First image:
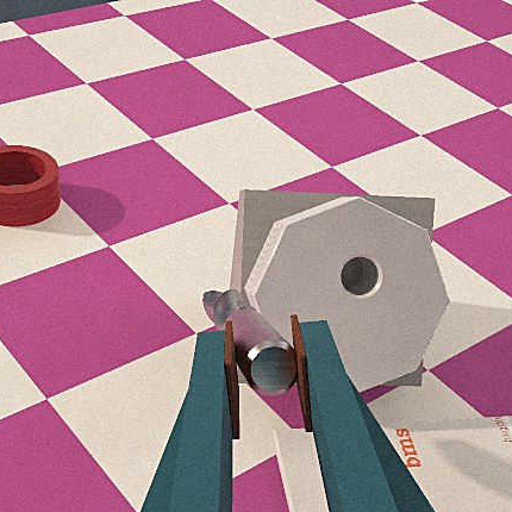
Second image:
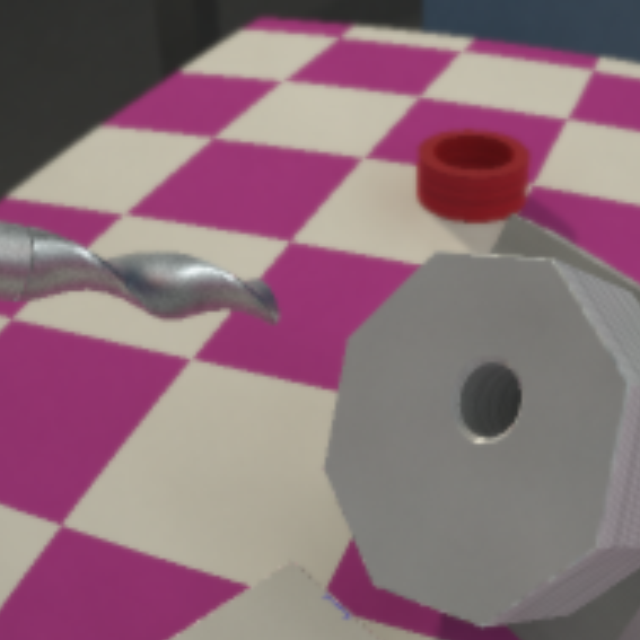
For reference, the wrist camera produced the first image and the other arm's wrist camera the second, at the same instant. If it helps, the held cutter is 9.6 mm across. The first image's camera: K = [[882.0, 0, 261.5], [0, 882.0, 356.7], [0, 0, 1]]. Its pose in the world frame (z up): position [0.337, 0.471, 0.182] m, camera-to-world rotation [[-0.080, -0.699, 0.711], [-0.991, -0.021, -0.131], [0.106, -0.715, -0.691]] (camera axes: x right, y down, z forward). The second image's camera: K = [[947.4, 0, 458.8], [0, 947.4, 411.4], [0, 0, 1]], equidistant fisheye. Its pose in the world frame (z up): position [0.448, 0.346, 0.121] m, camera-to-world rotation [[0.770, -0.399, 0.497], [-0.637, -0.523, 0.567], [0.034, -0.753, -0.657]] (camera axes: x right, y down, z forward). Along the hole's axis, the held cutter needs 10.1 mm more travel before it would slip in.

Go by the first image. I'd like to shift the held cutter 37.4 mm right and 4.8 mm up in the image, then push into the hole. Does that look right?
Not yet. Tilt the held cutter's tail end 2° left and 3° up in the image, pivoting on its leading end. Then make that move, and slide it straight in.
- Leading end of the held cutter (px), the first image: x=221, y=300
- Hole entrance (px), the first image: x=360, y=276
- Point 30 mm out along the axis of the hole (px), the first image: x=391, y=286
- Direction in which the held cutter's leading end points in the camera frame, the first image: [-0.16, -0.21, 0.96]
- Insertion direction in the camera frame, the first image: [-0.13, -0.17, 0.98]
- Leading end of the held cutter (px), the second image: x=264, y=301
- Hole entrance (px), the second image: x=485, y=399
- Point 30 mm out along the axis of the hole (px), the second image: x=321, y=369
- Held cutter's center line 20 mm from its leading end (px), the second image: x=155, y=284
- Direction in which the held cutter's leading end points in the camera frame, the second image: [0.61, 0.04, 0.79]
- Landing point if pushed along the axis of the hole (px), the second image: x=312, y=312
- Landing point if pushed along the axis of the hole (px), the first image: x=218, y=296
